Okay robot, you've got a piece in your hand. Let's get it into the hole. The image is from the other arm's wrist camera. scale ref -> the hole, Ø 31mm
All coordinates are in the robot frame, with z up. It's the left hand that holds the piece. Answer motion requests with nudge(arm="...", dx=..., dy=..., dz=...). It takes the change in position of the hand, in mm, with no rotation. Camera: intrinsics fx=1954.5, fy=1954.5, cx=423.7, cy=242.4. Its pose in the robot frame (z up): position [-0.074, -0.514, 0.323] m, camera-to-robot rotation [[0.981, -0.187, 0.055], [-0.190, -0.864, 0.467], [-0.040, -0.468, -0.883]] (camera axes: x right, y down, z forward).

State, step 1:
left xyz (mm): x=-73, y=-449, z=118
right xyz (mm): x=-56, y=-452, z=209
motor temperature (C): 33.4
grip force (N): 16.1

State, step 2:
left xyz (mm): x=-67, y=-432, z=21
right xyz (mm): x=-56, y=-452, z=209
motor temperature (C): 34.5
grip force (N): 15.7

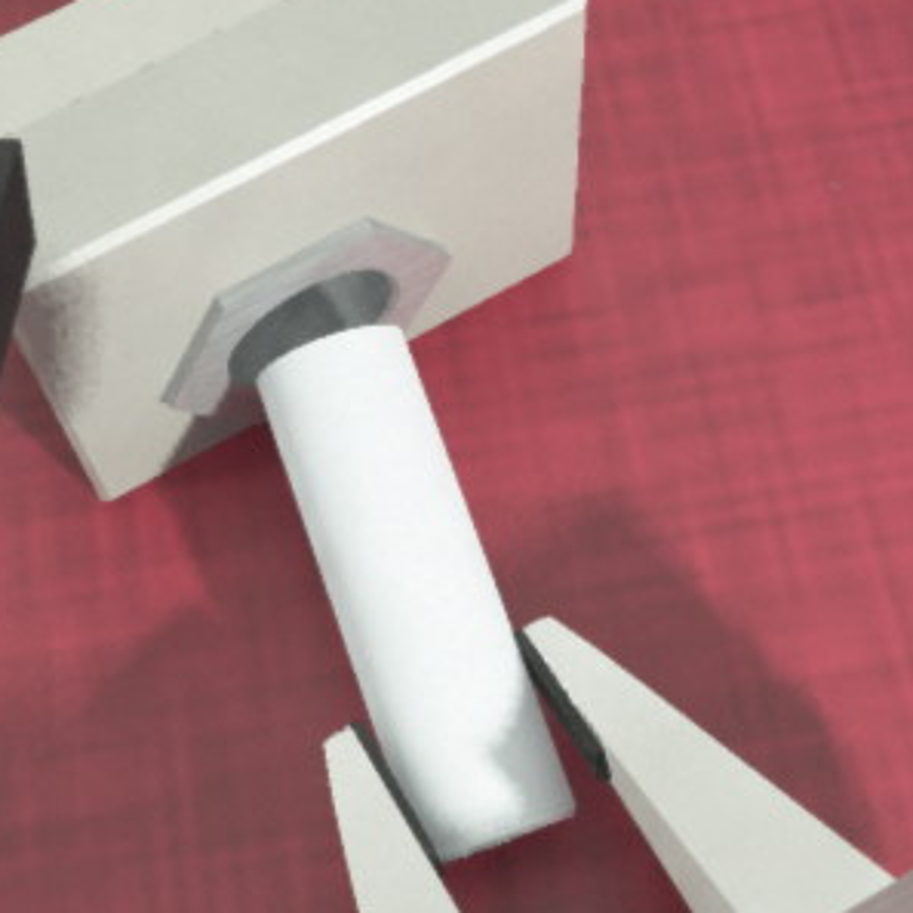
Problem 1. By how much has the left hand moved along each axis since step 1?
x=6, y=17, z=-97
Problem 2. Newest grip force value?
15.7 N
